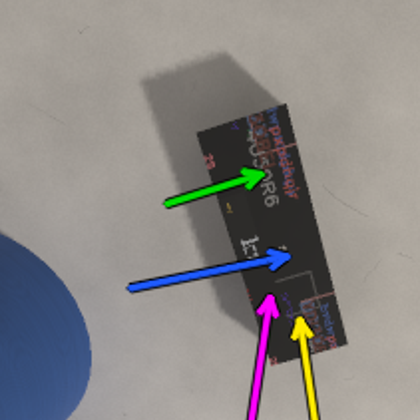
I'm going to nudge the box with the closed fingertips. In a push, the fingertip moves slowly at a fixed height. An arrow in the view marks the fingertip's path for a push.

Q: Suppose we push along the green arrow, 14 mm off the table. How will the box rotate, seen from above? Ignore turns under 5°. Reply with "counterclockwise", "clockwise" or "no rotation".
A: clockwise
